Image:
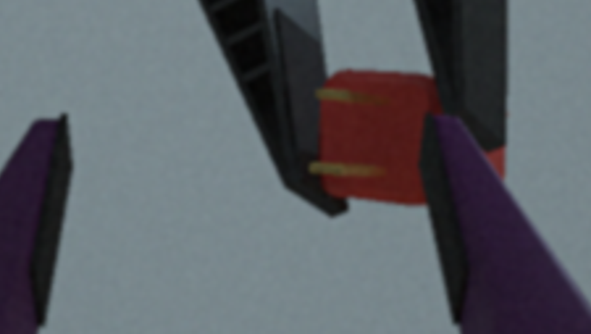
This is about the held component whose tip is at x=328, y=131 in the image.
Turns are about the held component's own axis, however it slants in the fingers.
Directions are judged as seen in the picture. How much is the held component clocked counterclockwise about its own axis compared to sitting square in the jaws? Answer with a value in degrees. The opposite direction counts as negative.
-27

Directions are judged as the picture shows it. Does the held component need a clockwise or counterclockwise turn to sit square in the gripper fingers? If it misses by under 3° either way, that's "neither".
Counterclockwise
